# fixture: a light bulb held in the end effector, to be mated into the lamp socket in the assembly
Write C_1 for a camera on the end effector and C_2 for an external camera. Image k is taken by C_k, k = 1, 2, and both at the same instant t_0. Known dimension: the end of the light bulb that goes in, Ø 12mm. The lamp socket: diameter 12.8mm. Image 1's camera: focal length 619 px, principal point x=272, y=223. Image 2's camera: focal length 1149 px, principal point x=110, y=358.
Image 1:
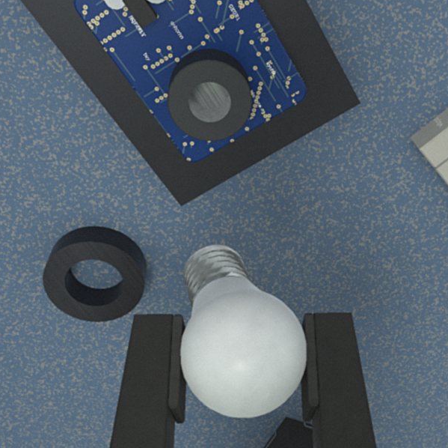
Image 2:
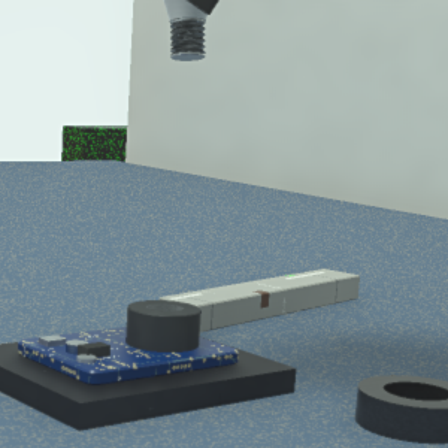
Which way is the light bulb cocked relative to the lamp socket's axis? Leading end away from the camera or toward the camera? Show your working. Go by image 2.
If it were straight, the light bulb would be seen about 90° from end-on
It's seen about 101° from end-on
Its tail end leans 101 - 90 = 11° away from the camera, so its leading end points toward the camera
So: Toward
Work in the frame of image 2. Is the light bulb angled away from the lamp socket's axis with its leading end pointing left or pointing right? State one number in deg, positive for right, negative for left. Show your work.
Leading end at x=187, y=58
10 mm back along its center line: x=187, y=27
If it were straight, that would be at x=189, y=26
The difference has a component of 1.9 px left
At about 3.02 px/mm, that's 1.9 / 3.02 = 0.6 mm
Its tail end leans asin(0.6 / 10) = 3° that way, so its leading end points right
So: 3
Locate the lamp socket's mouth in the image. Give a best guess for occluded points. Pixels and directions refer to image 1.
x=209, y=102
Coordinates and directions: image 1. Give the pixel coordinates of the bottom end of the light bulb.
x=213, y=269
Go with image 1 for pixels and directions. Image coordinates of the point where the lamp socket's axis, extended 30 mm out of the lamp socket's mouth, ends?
x=210, y=141
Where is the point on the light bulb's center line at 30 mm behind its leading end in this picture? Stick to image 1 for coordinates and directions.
x=252, y=373
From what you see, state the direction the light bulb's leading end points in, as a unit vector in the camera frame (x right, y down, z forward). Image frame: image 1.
[-0.28, -0.46, 0.84]
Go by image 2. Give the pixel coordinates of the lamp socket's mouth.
x=164, y=307
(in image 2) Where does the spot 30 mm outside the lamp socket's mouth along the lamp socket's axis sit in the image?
x=169, y=222
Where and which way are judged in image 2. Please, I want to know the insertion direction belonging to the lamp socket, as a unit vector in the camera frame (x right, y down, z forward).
[-0.04, 0.97, 0.25]
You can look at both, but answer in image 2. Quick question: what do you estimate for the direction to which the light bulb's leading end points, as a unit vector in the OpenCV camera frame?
[0.01, 1.00, 0.07]
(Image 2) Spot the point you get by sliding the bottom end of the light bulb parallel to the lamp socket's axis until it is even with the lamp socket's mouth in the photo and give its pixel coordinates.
x=172, y=307
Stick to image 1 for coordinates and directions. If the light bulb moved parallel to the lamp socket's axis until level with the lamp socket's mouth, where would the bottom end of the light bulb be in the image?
x=210, y=111
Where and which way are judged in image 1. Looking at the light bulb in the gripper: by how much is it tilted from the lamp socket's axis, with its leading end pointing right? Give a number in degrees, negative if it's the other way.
-11
